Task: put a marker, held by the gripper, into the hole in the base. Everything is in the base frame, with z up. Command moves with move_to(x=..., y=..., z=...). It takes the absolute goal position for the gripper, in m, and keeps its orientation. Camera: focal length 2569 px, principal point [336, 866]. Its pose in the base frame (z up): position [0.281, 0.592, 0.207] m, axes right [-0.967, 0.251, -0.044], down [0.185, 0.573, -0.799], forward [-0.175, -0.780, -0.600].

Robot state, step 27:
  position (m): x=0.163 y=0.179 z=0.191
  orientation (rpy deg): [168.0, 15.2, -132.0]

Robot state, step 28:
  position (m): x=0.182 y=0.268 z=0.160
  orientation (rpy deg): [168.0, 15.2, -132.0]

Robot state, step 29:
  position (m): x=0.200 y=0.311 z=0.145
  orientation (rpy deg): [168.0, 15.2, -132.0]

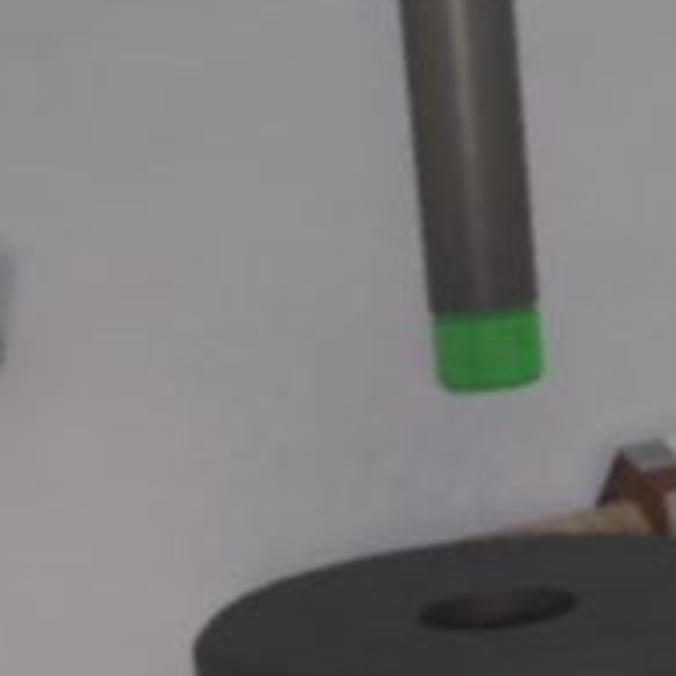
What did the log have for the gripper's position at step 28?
x=0.182 y=0.268 z=0.160
